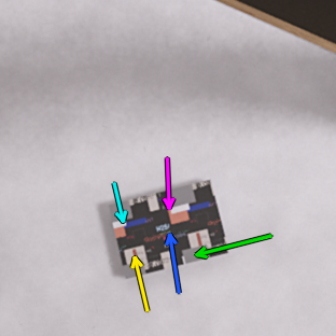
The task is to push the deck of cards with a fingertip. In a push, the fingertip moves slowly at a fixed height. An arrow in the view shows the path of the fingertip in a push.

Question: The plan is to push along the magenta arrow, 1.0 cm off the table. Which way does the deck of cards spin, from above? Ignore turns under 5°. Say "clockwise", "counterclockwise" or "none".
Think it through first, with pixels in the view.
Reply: The push goes from (167, 158) to (169, 207).
In the view, it goes mostly down.
The center of mass is at (169, 228).
The push's line passes through the center of mass.
Pushing down, through the center of mass, slides it with almost no turn.
Answer: none
